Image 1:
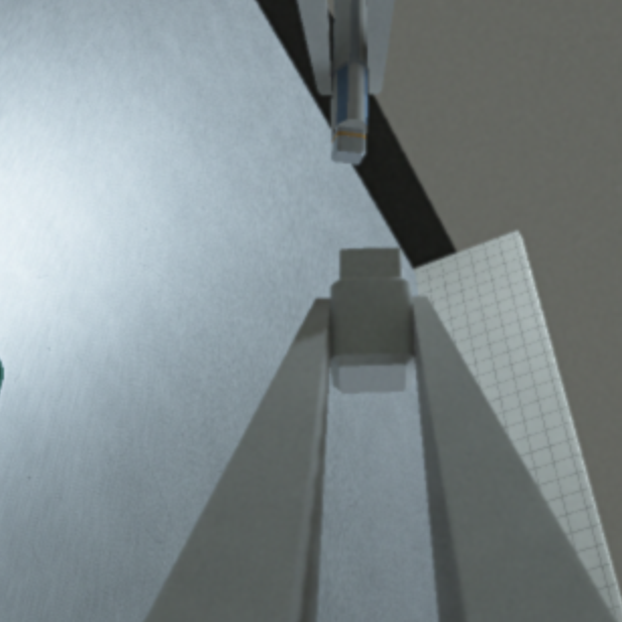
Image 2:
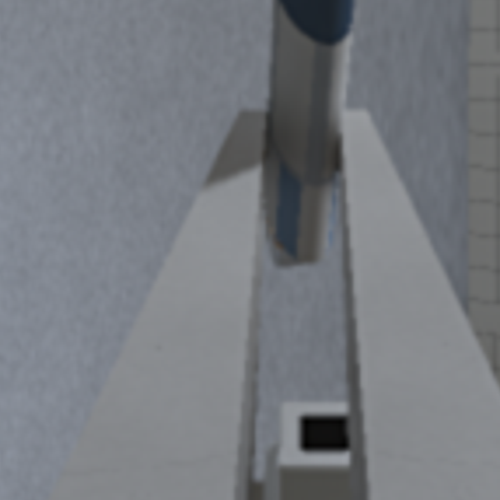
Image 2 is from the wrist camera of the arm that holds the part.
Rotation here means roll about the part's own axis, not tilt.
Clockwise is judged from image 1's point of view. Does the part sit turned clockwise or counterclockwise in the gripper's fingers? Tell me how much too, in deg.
Clockwise, 15 deg

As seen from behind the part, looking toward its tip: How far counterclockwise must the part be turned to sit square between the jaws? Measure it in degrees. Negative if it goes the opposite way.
-15

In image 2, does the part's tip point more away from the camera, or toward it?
Away
